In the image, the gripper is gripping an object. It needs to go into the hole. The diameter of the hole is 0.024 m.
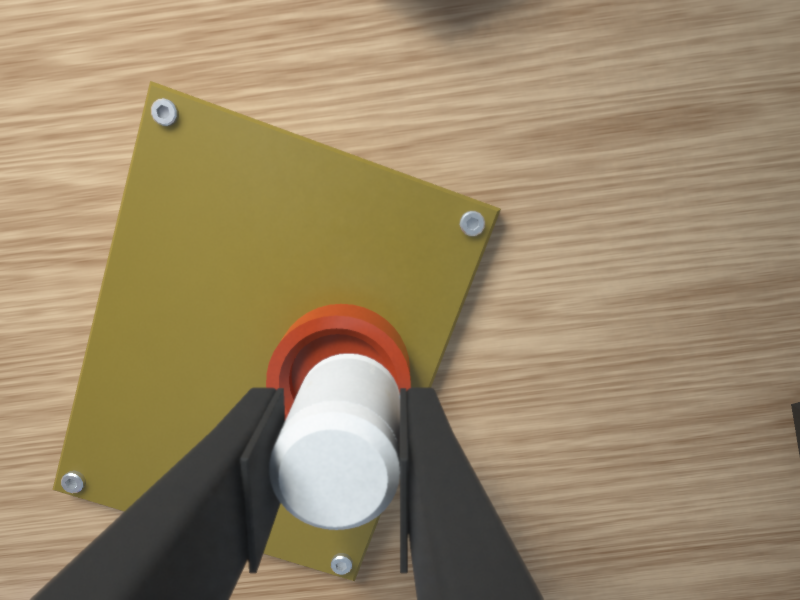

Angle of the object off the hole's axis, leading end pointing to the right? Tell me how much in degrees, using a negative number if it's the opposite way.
0
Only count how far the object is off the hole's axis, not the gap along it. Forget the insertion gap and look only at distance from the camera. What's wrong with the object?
Too close to the camera.
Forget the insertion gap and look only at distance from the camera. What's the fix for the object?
Move it away from the camera.
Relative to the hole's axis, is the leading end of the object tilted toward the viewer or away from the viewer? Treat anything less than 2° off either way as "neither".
neither
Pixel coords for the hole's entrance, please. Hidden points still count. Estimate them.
(338, 385)
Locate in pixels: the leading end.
(350, 397)
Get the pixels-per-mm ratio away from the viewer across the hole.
4.0
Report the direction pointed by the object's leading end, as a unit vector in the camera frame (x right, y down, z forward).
[0.00, -0.24, 0.97]
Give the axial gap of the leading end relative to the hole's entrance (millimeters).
8.6 mm
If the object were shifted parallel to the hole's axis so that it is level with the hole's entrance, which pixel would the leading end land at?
(353, 383)
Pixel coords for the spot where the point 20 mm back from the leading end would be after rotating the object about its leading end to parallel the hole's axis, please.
(341, 441)
